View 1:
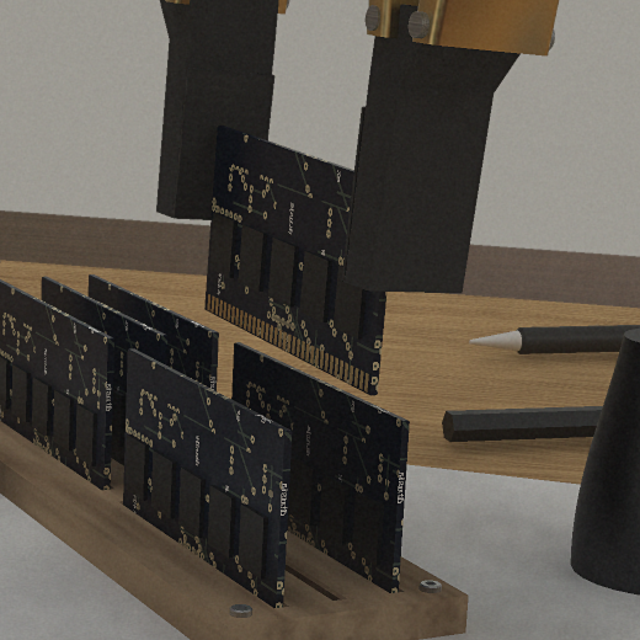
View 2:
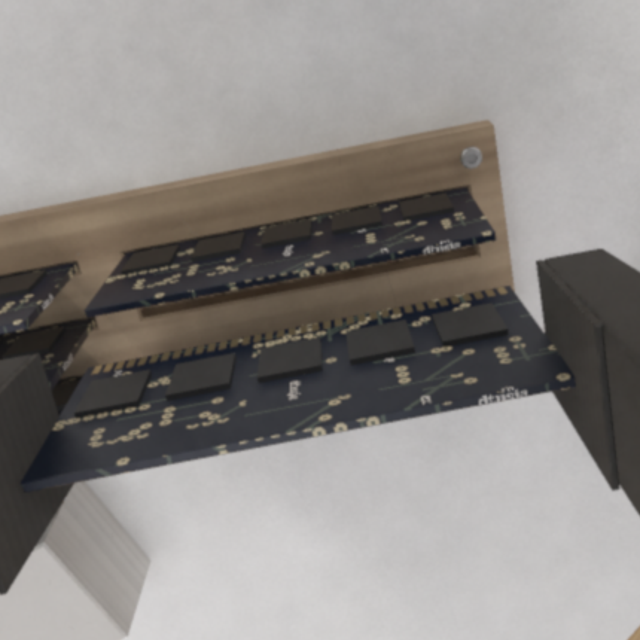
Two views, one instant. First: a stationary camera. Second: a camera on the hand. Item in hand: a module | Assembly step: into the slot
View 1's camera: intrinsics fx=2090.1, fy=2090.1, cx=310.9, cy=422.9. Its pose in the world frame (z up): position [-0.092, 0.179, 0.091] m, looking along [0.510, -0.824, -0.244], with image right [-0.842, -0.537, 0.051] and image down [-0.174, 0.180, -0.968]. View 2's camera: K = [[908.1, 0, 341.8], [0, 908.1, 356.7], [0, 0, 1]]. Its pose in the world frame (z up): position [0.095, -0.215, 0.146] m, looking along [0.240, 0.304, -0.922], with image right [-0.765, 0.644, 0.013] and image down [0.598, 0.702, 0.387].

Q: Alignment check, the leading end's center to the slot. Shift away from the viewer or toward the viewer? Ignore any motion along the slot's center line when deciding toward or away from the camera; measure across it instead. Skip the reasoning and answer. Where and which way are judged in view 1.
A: toward

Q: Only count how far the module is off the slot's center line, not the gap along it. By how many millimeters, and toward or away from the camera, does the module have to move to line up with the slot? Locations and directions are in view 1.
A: 2 mm toward the camera.

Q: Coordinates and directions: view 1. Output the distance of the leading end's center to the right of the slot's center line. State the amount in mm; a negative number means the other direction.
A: 5

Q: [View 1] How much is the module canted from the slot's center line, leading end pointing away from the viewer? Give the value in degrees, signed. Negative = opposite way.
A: 1

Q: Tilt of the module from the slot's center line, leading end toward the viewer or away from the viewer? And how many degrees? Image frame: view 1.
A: away, 1°

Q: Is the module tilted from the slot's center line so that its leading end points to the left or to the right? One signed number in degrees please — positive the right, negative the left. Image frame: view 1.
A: -2

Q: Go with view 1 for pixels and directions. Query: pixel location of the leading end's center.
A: (284, 349)

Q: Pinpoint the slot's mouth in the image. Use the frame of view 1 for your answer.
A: (253, 543)

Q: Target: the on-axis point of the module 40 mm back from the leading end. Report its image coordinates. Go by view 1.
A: (300, 156)

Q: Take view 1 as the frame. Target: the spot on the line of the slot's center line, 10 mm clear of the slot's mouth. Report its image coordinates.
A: (255, 498)

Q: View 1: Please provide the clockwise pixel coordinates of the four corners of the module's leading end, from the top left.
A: (207, 311), (214, 311), (373, 393), (366, 393)

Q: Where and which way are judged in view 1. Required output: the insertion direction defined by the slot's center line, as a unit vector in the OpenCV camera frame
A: [-0.05, 0.97, 0.24]

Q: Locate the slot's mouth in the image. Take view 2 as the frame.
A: (307, 283)

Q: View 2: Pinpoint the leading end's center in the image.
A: (298, 330)

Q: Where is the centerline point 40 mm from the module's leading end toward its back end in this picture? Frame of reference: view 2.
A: (296, 433)

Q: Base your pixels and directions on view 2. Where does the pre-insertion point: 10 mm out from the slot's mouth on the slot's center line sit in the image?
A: (306, 298)

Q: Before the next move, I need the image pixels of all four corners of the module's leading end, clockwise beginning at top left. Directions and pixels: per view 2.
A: (97, 365), (500, 286), (501, 295), (99, 373)

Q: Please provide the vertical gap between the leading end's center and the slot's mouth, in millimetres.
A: 42 mm

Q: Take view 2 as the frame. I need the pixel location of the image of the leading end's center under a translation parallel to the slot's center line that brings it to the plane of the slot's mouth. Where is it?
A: (304, 260)

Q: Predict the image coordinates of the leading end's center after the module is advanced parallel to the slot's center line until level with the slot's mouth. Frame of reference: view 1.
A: (275, 542)

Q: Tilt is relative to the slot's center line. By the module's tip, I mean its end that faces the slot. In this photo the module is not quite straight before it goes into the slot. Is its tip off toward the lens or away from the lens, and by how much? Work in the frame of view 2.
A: Away from the lens, 2°

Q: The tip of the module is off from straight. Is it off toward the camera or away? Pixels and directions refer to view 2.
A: away
